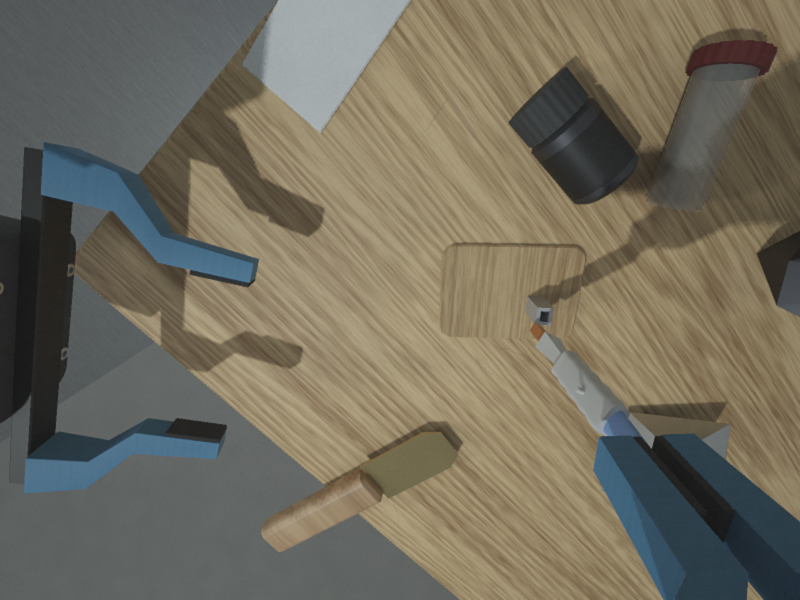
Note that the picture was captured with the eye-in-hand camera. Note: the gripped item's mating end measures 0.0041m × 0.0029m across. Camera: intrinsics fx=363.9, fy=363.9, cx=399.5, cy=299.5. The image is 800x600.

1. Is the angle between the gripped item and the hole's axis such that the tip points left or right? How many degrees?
left, 2.3°
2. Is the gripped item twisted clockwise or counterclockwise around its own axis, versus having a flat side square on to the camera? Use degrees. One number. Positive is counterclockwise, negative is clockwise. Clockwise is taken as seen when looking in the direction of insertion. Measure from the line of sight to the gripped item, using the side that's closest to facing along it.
23.4
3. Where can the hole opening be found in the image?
(544,316)
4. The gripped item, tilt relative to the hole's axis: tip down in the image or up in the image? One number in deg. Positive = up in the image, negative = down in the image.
0.4
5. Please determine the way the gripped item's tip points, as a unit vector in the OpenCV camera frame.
[0.01, -0.34, 0.94]
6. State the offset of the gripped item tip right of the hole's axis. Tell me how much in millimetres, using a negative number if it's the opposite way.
-3.8
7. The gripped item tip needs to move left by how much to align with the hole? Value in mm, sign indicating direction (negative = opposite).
-3.8
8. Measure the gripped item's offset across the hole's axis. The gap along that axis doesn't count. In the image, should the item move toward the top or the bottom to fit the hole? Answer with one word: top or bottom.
top
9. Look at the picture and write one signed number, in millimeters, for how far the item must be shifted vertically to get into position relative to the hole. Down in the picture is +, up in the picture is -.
-4.2 mm
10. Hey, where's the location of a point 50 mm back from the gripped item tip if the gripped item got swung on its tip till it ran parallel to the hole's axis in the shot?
(589,400)
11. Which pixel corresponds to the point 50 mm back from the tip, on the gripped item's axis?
(596,401)
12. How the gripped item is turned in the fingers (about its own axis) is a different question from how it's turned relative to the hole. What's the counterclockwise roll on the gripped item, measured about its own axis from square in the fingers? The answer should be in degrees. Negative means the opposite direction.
-27.4
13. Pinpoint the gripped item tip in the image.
(535,327)
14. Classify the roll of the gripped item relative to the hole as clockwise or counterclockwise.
clockwise
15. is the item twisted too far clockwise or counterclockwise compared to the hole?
clockwise
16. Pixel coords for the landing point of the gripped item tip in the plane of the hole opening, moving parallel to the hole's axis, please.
(533,325)
